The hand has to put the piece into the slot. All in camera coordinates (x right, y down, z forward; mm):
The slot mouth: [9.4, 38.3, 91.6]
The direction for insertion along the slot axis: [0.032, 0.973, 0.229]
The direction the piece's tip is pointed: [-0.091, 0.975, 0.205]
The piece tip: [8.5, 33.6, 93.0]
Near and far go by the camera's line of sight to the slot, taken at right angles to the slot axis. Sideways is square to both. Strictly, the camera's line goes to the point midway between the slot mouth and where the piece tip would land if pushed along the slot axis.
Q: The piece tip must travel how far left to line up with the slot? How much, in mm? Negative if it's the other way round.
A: -1
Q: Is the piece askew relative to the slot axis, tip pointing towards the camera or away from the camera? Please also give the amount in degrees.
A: Towards, 2.0 degrees
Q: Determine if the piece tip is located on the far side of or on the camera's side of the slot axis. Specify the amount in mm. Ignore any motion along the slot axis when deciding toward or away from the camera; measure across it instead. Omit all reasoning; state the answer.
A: Far side, 2 mm
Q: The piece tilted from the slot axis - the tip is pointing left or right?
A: Left
